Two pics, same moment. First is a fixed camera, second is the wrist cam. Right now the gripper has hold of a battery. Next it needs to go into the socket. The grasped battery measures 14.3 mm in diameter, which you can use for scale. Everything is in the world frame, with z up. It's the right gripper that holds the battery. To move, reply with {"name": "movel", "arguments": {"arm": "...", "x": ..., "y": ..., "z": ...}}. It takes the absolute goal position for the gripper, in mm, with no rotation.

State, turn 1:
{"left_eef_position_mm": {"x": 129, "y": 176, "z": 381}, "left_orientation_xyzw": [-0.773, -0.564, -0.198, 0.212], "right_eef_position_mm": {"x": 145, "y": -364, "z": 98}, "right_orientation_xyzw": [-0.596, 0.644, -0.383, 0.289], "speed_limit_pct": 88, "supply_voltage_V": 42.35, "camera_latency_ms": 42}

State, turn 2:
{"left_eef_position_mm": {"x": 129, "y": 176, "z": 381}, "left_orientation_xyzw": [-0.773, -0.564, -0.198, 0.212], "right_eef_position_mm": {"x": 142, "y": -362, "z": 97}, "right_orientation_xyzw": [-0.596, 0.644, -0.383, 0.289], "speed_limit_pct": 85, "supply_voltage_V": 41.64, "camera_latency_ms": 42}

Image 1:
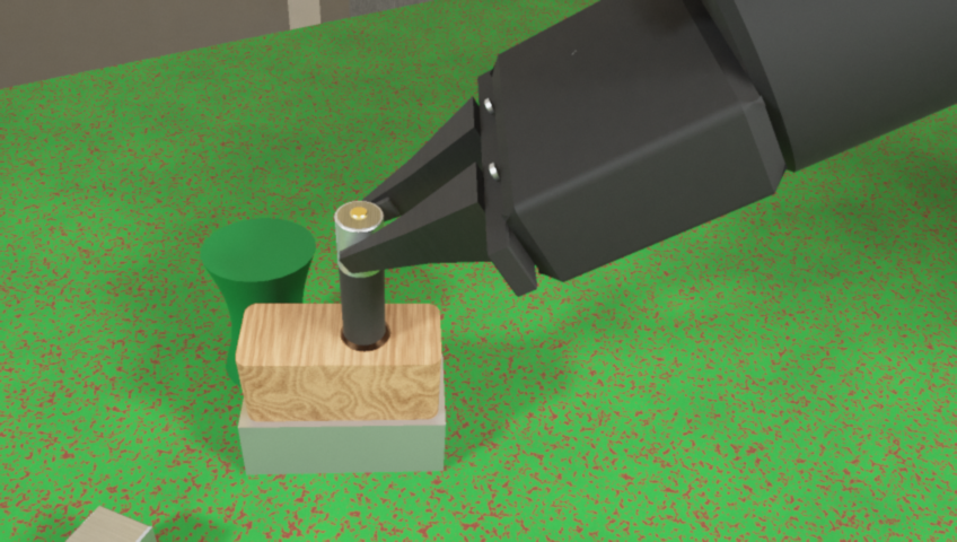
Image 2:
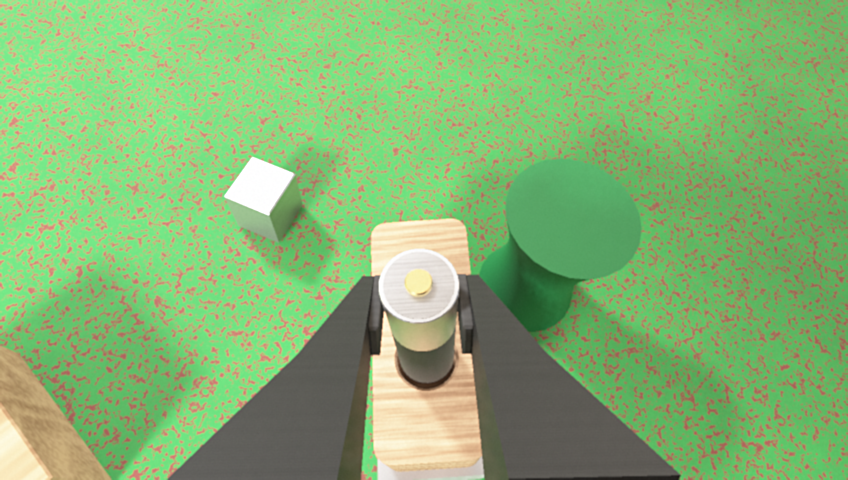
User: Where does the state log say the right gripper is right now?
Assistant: {"x": 142, "y": -362, "z": 97}
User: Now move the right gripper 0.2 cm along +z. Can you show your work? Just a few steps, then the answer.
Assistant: Now at {"x": 142, "y": -362, "z": 97}
Move by {"x": 0, "y": 0, "z": 2}
x: 142 + 0 = 142
y: -362 + 0 = -362
z: 97 + 2 = 99
Final answer: {"name": "movel", "arguments": {"arm": "right", "x": 142, "y": -362, "z": 99}}
